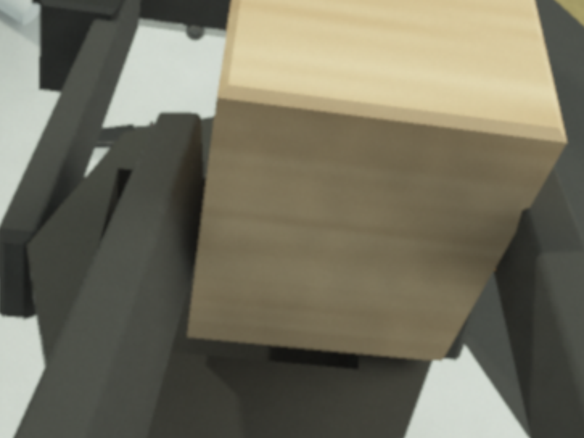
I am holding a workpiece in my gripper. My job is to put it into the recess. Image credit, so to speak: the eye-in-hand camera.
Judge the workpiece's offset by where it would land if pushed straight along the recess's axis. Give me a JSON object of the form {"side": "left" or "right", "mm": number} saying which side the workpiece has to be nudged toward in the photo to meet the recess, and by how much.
{"side": "left", "mm": 12.3}
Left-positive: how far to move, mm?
12.3 mm
